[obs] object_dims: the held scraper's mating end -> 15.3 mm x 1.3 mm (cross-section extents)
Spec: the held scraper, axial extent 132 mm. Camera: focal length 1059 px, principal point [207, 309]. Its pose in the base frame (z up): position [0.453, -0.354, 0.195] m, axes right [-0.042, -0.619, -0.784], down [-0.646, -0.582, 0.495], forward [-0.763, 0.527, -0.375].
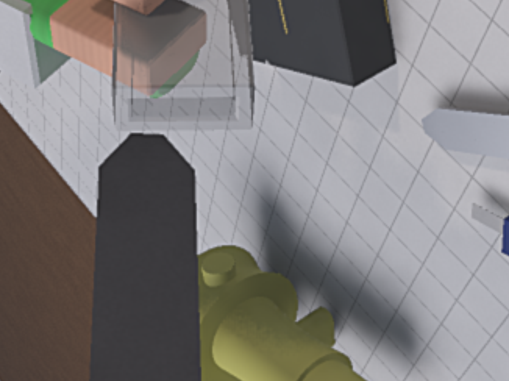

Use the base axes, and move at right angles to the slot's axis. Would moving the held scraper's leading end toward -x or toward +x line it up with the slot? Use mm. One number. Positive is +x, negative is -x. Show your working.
Move to the right ≈ 6.2 mm, along [-0.07, -0.59, -0.80]
Move further from the camera ≈ 8.5 mm, along [-0.99, 0.11, 0.00]
x: 6.2 × -0.07 + 8.5 × -0.99 = -8.8 mm
Answer: -8.8
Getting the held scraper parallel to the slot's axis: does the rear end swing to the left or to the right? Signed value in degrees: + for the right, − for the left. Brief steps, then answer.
Tip at [147, 134]
30 mm back along its center line: [146, 282]
If it were straight, that would be at [146, 282]
The difference has a component of 0.0 px to the right
At about 6.84 px/mm, that's 0.0 / 6.84 = 0.0 mm
Its rear end leans asin(0.0 / 30) = 0° that way
Answer: 0
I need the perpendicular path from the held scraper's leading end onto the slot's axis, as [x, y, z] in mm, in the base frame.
[-8.8, -2.8, -4.9]
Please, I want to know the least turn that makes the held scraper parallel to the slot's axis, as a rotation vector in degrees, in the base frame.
[0, 0, 0]
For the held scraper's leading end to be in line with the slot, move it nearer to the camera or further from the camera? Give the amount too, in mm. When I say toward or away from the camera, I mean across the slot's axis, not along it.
Further, 8.5 mm
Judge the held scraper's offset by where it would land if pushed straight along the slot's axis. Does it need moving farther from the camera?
Yes.
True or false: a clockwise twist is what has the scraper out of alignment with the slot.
True
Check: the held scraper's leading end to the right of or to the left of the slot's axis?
Left
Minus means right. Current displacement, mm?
6.2 mm
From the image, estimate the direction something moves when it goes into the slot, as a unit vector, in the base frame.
[0.09, 0.80, -0.60]
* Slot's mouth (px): [183, 109]
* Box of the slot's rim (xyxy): [131, 99, 235, 119]
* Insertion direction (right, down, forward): [-0.03, -0.81, 0.58]
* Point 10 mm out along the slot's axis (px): [184, 150]
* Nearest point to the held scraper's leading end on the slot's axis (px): [184, 170]
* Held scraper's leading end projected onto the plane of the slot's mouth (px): [147, 73]
